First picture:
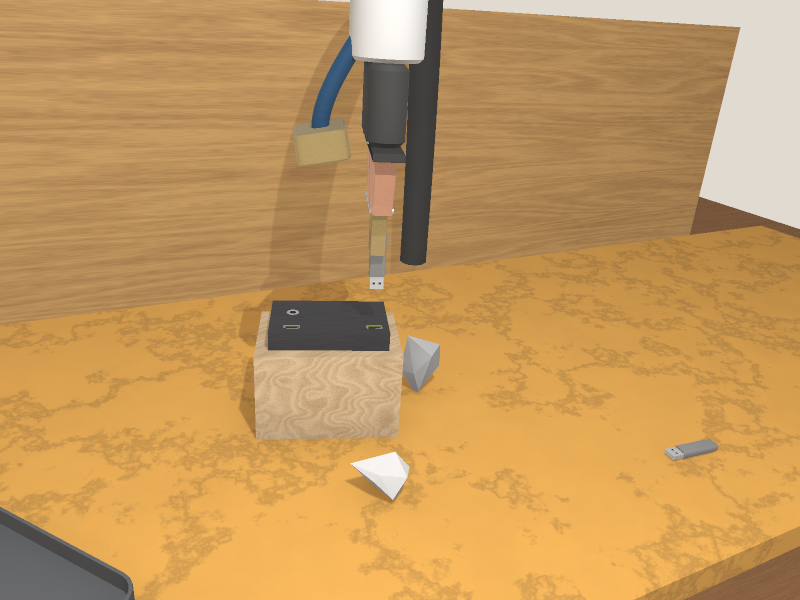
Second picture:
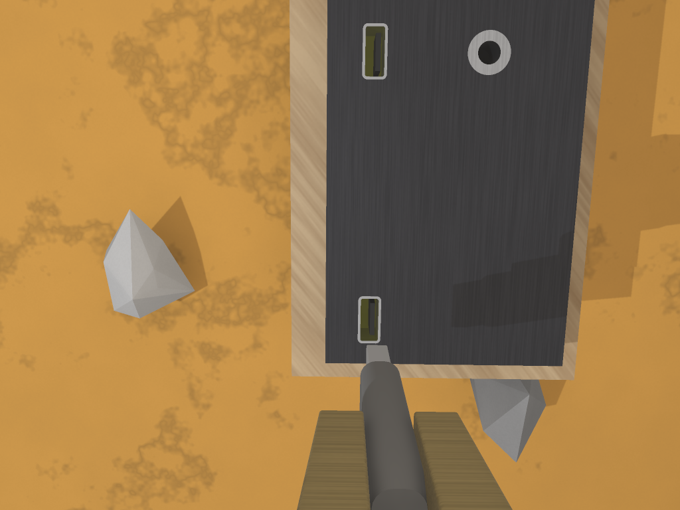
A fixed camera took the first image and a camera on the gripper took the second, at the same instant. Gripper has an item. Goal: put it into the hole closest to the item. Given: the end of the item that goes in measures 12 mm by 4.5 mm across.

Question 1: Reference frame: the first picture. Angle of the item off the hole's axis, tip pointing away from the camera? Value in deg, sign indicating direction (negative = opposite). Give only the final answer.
0
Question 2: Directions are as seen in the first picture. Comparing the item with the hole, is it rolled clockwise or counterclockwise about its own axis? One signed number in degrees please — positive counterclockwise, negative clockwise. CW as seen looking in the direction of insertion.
0
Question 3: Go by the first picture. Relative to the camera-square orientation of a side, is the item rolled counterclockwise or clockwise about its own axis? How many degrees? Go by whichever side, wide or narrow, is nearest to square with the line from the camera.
Unclear from this view: probably between 16° clockwise and 19° counterclockwise. A closer look or another angle would help.
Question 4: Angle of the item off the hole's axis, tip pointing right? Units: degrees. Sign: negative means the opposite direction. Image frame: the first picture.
0
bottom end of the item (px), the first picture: (376, 288)
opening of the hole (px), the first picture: (374, 327)
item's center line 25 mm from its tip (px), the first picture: (377, 261)
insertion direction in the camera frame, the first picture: [-0.06, 0.91, 0.40]
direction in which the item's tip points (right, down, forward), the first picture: [-0.06, 0.91, 0.41]
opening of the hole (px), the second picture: (369, 320)
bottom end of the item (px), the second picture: (376, 371)
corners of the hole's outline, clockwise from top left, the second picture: (360, 298), (378, 298), (377, 341), (360, 340)
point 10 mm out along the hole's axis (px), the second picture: (371, 331)
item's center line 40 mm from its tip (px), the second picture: (390, 476)
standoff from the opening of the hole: 37.8 mm
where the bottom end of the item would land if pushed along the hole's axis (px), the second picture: (368, 319)
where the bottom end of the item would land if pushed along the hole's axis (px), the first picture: (374, 327)
